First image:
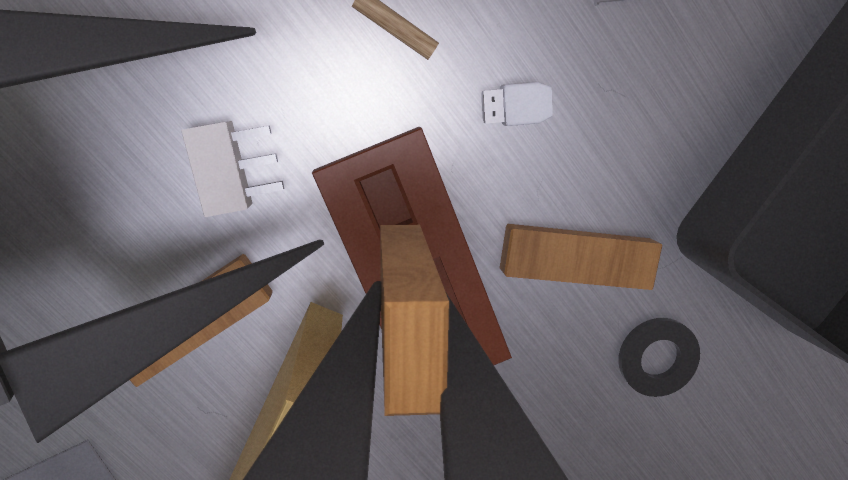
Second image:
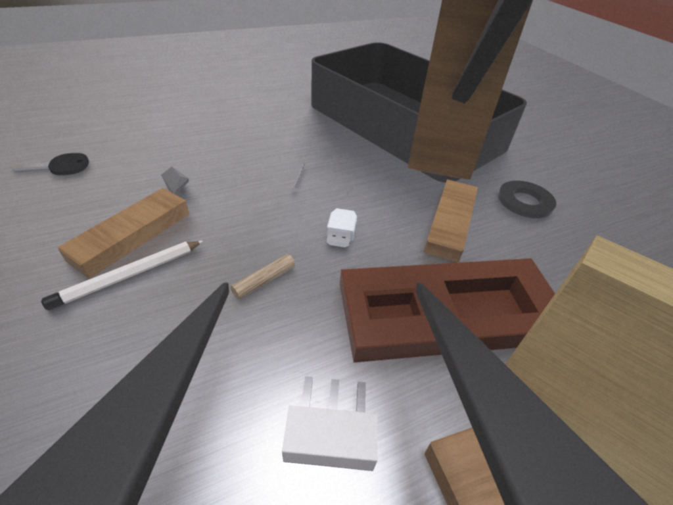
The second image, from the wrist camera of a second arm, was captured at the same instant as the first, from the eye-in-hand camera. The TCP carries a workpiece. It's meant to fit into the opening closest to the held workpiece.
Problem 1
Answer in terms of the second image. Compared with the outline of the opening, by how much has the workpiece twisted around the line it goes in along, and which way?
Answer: Clockwise, 23°.
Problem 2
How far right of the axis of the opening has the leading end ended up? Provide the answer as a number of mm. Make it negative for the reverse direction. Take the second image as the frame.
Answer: 3.6
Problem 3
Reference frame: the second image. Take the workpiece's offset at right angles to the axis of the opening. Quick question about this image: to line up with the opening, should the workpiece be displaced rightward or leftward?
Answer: It should be displaced leftward.
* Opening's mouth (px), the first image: (386,203)
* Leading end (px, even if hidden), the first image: (399,260)
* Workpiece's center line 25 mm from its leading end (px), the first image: (403,285)
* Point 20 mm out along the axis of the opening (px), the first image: (388,211)
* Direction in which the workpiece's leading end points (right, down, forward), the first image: [-0.09, -0.21, 0.97]
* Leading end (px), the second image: (439,167)
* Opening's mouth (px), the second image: (393,303)
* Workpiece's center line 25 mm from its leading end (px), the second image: (457,101)
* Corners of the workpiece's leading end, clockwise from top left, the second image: (413,155), (468,165), (467,179), (410,169)
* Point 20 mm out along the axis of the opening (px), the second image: (400,277)
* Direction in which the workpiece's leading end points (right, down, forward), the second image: [-0.05, 0.70, 0.72]
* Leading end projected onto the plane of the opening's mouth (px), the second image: (401,303)
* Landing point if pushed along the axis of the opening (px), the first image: (388,211)
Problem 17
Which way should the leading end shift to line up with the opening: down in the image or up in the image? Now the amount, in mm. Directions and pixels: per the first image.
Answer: Up, 3.6 mm
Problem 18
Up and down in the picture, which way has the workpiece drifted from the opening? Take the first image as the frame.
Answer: Down
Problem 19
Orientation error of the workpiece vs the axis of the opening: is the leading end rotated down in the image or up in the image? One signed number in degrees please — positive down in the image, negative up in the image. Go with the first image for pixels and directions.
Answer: 0
